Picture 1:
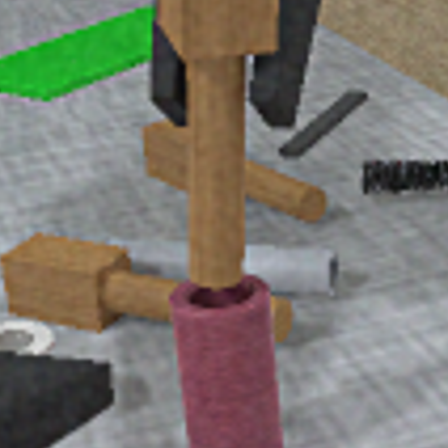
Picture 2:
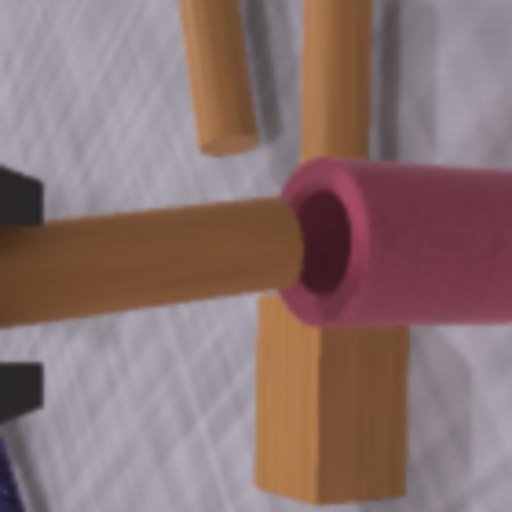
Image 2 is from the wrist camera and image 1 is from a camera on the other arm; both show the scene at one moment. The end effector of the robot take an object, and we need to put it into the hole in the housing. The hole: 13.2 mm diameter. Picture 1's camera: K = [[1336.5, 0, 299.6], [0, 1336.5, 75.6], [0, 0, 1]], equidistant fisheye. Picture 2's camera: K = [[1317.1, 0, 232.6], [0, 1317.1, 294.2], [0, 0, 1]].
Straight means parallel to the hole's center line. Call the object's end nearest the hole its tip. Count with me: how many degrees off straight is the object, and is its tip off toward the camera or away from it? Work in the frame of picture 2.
4.8 degrees, toward the camera.
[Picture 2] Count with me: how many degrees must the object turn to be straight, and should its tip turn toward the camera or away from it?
4.8 degrees, away from the camera.
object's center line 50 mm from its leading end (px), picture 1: (216, 50)
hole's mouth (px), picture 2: (314, 242)
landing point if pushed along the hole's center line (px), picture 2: (310, 243)
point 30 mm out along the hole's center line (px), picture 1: (205, 158)
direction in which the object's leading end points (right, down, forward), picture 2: [0.89, -0.13, 0.44]
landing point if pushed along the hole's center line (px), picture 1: (218, 294)
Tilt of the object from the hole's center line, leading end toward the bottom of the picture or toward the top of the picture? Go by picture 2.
up
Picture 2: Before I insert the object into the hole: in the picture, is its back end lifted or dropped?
Dropped
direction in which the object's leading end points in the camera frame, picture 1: [-0.03, 0.92, 0.40]
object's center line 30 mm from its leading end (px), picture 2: (46, 271)
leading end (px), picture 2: (279, 242)
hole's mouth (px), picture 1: (219, 292)
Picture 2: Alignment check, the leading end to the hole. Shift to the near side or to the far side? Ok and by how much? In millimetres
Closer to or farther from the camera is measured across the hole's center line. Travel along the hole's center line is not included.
near side, 0.9 mm
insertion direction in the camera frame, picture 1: [0.07, 0.96, 0.29]
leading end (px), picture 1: (216, 273)
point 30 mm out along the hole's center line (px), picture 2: (95, 236)
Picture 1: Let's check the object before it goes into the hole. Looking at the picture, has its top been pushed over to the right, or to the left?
Right
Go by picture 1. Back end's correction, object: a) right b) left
b
